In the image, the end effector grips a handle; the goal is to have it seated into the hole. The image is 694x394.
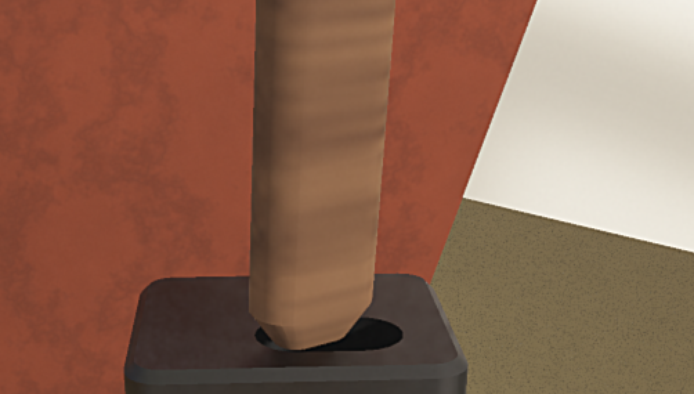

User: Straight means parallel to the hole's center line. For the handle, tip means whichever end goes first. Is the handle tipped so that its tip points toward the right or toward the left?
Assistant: Its tip points toward the left.
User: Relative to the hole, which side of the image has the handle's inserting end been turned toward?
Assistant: Left
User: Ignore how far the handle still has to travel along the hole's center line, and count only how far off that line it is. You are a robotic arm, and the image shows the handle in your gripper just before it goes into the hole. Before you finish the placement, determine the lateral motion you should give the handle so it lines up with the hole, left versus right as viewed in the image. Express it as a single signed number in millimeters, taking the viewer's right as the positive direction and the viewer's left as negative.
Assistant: +2.2 mm
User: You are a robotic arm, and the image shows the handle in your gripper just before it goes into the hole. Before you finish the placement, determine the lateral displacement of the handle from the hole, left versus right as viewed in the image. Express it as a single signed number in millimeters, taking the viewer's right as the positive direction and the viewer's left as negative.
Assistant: -2.2 mm
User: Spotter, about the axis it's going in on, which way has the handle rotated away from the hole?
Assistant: Counterclockwise
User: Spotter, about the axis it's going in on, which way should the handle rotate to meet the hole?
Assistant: Clockwise
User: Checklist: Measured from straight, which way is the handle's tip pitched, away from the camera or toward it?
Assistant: The tip is pitched 5.1° away from the camera.
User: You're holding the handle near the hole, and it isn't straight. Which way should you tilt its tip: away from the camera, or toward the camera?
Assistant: toward
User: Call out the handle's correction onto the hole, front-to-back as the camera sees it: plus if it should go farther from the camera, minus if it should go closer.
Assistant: +1.5 mm
